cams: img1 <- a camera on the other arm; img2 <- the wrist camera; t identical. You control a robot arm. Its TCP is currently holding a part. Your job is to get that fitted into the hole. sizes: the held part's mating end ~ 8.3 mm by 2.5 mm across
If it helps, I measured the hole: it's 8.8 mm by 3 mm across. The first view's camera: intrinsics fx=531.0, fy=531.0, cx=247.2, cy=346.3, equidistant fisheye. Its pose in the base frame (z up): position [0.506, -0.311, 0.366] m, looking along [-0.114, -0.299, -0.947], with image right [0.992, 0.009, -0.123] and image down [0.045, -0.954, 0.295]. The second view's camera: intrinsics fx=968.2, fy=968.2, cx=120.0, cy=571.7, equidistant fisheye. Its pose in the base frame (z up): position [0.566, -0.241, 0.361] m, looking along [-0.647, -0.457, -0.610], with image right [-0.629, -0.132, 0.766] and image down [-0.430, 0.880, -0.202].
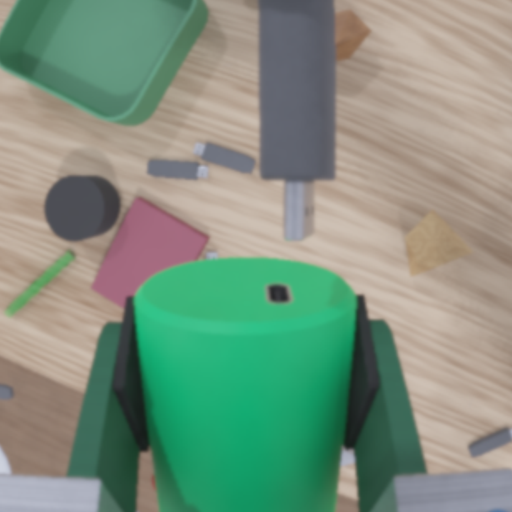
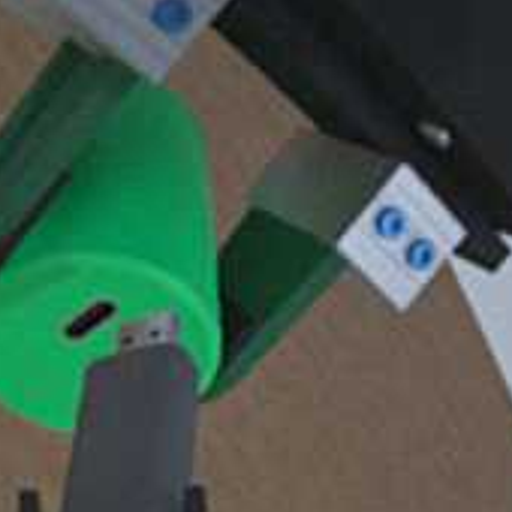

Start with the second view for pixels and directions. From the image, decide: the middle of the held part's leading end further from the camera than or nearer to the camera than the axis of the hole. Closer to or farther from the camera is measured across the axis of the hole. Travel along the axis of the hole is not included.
nearer
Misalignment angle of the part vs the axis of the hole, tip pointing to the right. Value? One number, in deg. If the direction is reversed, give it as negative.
+4.5
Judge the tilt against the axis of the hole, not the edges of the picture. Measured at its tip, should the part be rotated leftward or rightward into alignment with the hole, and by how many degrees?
Leftward, 4.5°
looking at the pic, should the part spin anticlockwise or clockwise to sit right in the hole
anticlockwise
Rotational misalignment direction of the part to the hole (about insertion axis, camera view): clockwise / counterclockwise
clockwise
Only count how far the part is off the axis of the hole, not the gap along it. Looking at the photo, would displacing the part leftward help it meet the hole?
Yes
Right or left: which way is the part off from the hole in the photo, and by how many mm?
Right, 7 mm
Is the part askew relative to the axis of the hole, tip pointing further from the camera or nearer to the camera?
nearer
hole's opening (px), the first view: (278, 293)
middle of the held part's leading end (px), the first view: (299, 237)
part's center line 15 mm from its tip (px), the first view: (299, 115)
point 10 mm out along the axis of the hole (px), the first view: (279, 228)
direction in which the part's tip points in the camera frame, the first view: [0.01, 0.95, 0.31]
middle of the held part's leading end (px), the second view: (148, 323)
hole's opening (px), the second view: (89, 320)
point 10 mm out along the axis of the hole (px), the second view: (85, 373)
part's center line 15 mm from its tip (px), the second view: (135, 425)
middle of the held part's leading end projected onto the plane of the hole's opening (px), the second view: (149, 260)
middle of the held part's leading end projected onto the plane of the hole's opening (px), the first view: (297, 326)
